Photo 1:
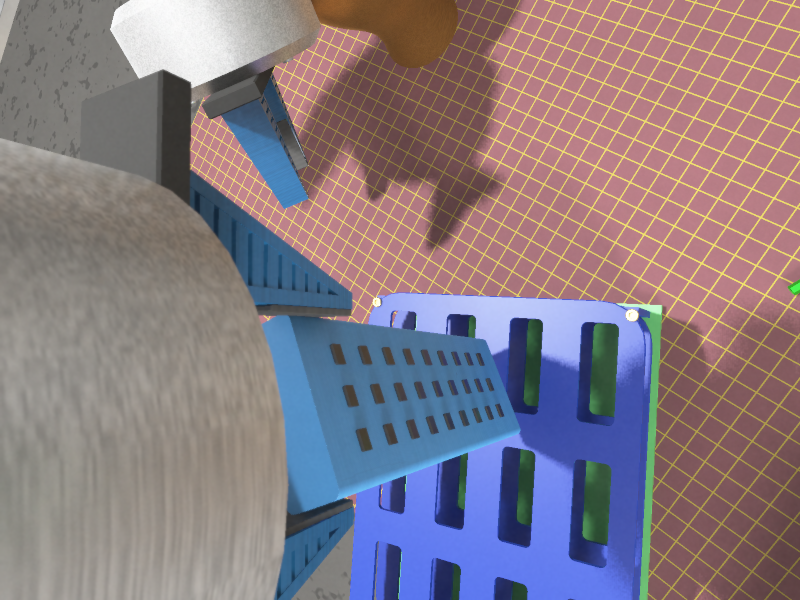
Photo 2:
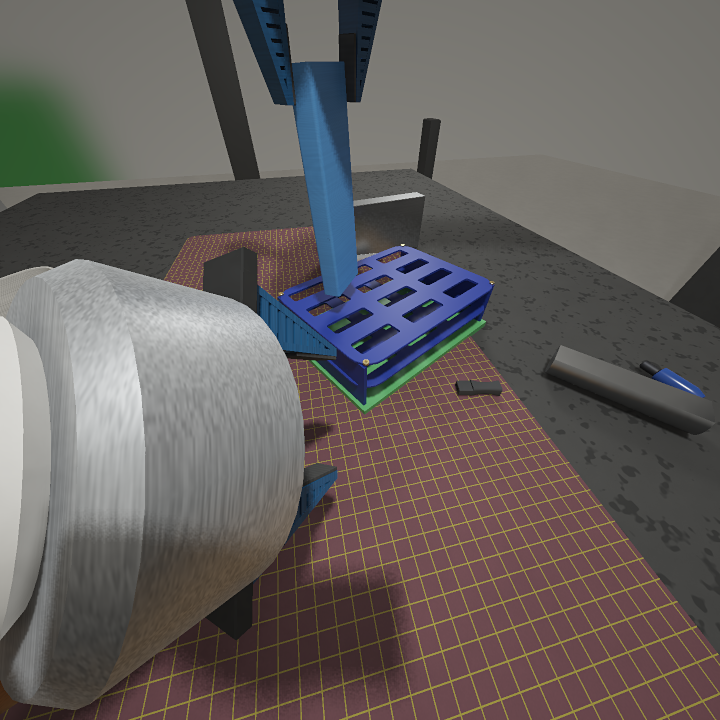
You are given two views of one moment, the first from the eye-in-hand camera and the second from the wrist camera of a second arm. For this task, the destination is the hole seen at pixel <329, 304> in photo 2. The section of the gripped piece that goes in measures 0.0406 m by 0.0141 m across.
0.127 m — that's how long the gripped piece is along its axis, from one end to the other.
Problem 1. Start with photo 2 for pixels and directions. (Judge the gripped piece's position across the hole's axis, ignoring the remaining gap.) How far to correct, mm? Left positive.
13 mm
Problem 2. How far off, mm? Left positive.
-13 mm
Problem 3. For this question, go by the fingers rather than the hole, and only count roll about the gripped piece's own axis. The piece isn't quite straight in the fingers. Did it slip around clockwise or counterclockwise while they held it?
It slipped around counterclockwise, 22 degrees.
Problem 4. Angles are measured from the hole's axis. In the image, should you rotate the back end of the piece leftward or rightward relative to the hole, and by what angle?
Rightward, 3°
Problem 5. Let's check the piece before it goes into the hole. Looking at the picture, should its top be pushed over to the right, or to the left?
Right
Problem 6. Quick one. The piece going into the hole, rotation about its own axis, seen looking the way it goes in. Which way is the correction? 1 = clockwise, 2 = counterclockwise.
1
